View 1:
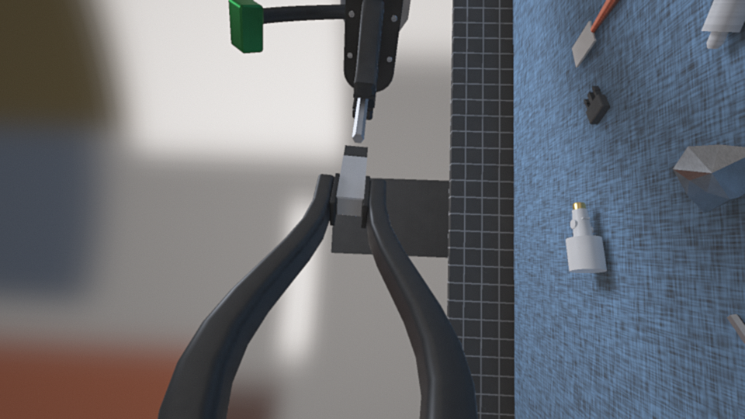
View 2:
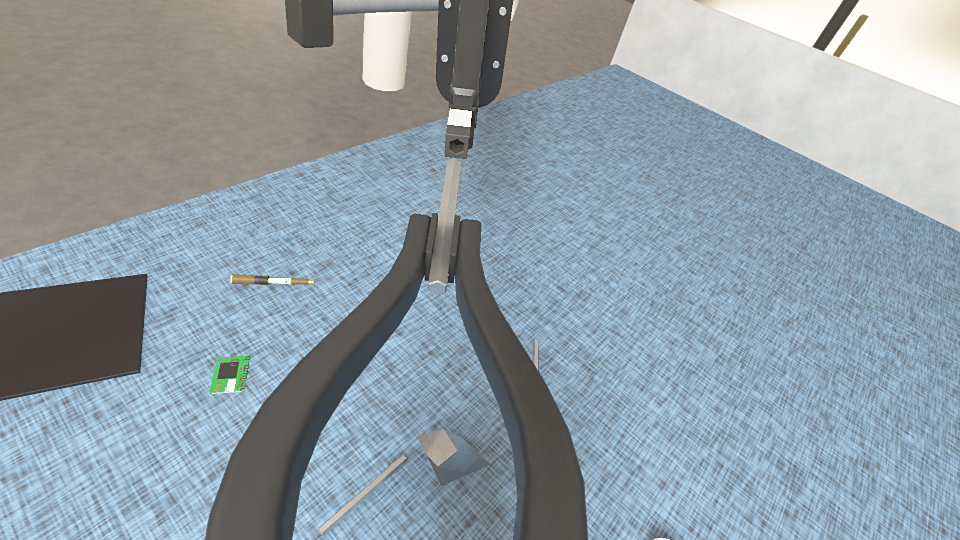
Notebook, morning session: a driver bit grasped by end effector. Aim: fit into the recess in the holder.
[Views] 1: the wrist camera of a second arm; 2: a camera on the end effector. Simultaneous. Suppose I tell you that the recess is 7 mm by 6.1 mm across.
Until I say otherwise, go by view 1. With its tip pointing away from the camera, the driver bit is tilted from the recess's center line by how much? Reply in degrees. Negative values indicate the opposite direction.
0.0
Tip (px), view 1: (358, 138)
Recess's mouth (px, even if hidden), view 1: (356, 154)
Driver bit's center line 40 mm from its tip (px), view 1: (362, 104)
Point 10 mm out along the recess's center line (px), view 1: (357, 143)
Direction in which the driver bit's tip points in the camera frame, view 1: [-0.04, 0.68, -0.74]
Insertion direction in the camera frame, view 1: [-0.04, 0.68, -0.74]
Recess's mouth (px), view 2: (456, 147)
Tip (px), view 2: (454, 164)
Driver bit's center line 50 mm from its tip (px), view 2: (443, 242)
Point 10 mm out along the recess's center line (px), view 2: (454, 158)
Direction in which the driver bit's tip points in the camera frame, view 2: [0.03, -0.69, 0.72]
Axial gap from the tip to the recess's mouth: 14.7 mm
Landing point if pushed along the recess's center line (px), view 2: (456, 147)
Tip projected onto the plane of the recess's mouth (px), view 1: (356, 154)
